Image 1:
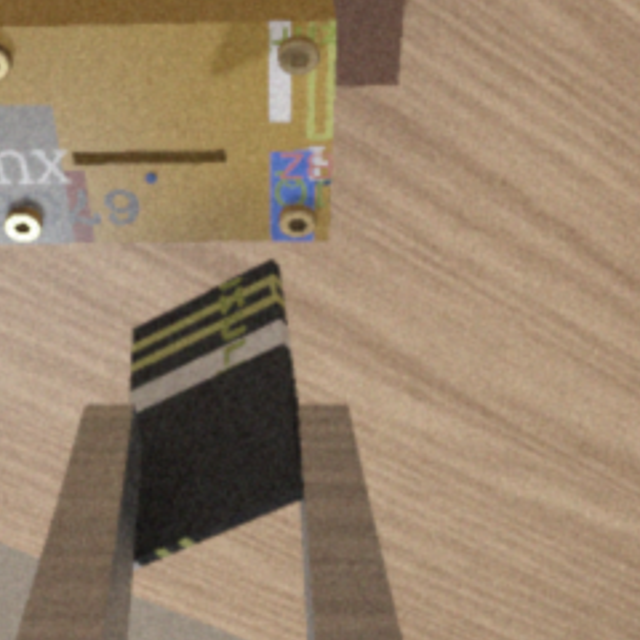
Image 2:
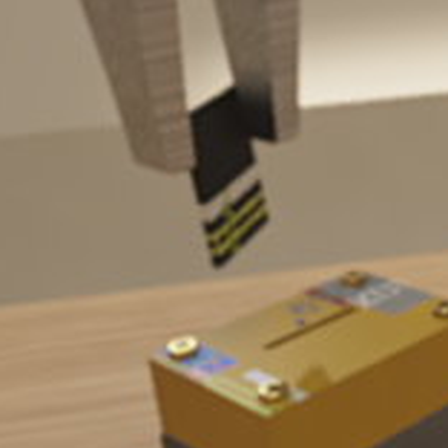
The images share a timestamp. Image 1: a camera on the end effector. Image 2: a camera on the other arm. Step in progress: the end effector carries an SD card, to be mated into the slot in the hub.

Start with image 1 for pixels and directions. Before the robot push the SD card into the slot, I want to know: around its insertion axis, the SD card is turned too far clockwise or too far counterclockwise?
Too far counterclockwise
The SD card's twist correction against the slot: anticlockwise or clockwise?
The twist correction is clockwise.
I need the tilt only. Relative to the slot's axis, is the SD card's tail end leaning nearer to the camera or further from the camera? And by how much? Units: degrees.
0 degrees
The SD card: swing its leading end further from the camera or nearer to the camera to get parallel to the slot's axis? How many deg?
0 degrees
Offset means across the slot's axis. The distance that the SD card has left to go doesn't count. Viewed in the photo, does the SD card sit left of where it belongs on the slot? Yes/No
No
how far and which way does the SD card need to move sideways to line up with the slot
10.1 mm left
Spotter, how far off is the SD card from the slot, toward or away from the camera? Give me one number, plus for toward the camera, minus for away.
-6.0 mm
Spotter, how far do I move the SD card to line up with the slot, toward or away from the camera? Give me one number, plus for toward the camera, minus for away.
+6.0 mm
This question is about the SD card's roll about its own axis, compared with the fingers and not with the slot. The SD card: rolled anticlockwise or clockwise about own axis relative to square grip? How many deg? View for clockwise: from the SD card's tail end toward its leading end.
anticlockwise, 32 degrees
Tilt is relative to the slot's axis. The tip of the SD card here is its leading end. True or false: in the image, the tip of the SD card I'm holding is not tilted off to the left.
False
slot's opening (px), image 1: x=149, y=157
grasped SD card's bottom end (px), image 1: x=204, y=297
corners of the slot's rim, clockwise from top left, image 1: x=71, y=152, x=225, y=149, x=226, y=163, x=73, y=165
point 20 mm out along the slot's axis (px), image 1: x=136, y=254
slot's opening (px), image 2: x=312, y=327
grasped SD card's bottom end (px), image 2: x=242, y=243
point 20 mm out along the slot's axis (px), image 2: x=299, y=242
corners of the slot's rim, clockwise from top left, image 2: x=261, y=347, x=352, y=306, x=359, y=309, x=268, y=350
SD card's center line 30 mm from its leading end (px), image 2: x=211, y=109
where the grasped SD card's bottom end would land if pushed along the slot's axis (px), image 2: x=257, y=335
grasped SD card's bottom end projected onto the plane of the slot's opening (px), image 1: x=209, y=190
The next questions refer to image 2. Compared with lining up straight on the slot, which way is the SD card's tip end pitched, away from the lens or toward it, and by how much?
Away from the lens, 2°
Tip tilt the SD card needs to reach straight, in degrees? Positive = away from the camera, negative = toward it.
-2°
